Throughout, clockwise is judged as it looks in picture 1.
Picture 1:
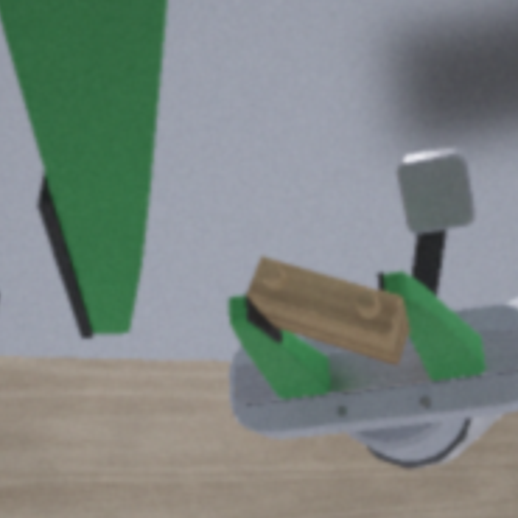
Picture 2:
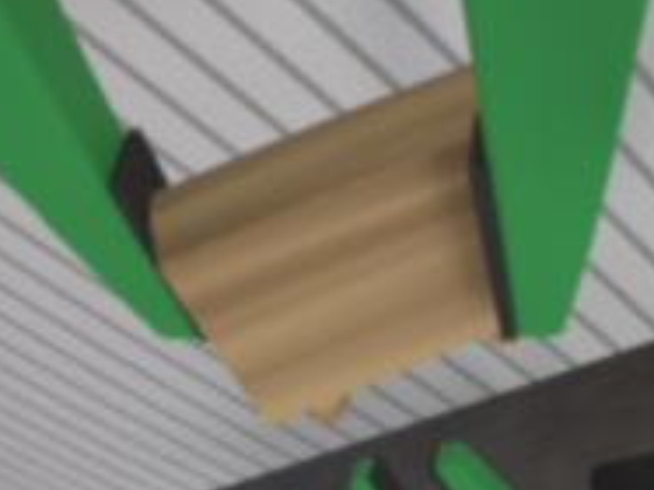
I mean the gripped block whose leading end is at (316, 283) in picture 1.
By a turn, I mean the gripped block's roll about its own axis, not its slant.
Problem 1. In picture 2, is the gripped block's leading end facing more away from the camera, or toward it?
away
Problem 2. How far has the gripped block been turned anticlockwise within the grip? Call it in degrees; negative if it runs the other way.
-24
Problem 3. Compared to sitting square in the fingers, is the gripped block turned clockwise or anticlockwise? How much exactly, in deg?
clockwise, 24°
